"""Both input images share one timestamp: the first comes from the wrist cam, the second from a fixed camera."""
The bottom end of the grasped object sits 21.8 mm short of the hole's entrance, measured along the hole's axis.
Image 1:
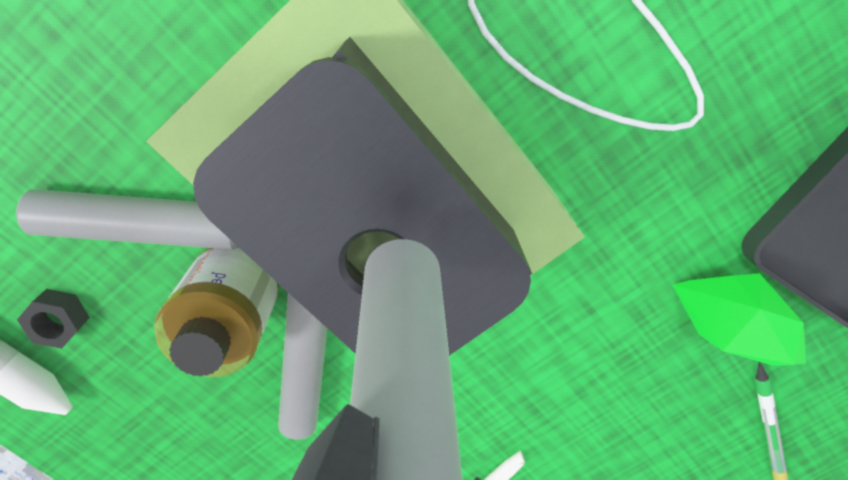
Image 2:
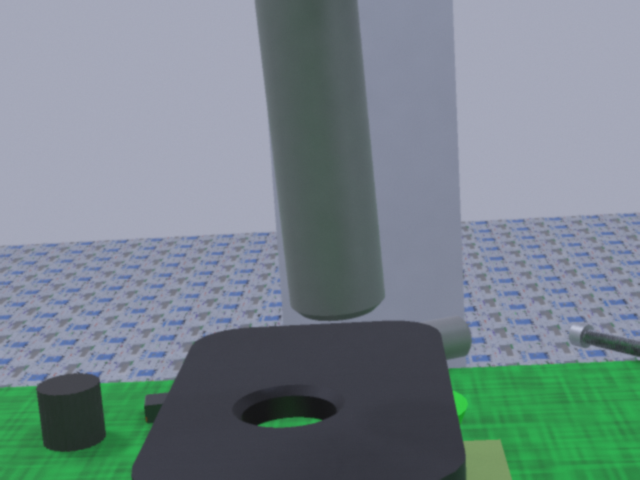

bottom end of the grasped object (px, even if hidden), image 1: [402, 268]
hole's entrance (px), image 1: [377, 264]
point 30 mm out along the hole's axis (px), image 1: [373, 313]
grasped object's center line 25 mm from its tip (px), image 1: [402, 320]
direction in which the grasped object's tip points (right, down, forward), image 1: [-0.02, -0.48, 0.88]
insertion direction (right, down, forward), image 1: [-0.02, -0.42, 0.91]
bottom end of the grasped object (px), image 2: [338, 307]
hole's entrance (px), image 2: [288, 404]
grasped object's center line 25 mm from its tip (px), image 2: [327, 199]
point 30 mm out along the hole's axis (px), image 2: [278, 277]
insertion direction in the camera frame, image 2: [0.07, 0.97, 0.22]
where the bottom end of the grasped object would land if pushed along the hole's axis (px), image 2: [344, 398]
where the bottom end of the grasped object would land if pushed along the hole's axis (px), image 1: [402, 237]
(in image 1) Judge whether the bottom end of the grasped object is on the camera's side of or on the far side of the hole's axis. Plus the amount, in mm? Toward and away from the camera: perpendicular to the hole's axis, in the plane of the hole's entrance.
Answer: camera's side, 10.3 mm
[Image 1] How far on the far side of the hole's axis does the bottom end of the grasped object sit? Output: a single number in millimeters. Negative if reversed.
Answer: -10.3
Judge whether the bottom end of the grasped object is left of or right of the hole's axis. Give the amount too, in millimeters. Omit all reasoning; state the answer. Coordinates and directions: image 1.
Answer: right, 7.7 mm
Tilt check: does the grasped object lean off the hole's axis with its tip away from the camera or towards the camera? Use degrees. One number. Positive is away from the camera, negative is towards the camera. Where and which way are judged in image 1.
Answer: -3
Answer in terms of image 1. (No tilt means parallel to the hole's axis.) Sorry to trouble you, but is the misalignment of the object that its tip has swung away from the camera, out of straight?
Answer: No
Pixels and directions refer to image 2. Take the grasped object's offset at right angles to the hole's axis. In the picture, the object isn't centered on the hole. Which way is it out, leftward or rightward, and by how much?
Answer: Rightward, 12.8 mm
